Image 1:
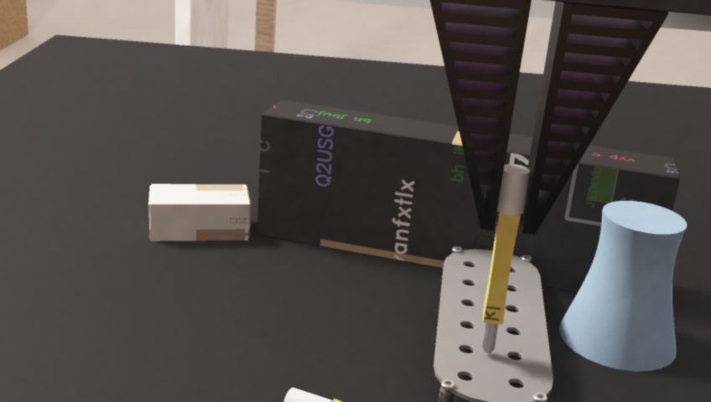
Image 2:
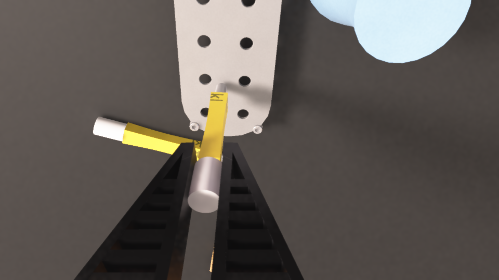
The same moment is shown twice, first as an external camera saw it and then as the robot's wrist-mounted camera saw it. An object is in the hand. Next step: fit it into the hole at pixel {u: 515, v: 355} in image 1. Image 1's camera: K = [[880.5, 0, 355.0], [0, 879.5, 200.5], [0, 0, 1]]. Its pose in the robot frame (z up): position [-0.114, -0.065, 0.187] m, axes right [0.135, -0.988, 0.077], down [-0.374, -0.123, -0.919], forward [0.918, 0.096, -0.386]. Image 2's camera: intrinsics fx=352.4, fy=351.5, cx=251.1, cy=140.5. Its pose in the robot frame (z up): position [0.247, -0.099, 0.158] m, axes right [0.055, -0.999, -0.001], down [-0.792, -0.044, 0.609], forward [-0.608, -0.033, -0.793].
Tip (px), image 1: [487, 350]
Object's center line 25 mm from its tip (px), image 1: [496, 290]
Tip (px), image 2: [221, 86]
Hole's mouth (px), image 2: [244, 81]
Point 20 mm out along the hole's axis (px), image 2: [244, 104]
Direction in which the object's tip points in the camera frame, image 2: [0.00, -0.60, 0.80]
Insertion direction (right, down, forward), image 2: [0.00, -0.61, 0.79]
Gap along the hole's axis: 1.8 mm
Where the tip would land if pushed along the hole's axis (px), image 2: [222, 84]
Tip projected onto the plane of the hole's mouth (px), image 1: [487, 354]
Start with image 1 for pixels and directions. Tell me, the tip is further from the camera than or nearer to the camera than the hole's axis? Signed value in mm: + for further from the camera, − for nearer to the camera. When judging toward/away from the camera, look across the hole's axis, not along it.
-3.0
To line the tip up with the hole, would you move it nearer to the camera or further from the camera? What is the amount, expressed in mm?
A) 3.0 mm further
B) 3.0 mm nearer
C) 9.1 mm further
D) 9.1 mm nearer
A
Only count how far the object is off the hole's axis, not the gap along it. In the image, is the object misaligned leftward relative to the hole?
Yes
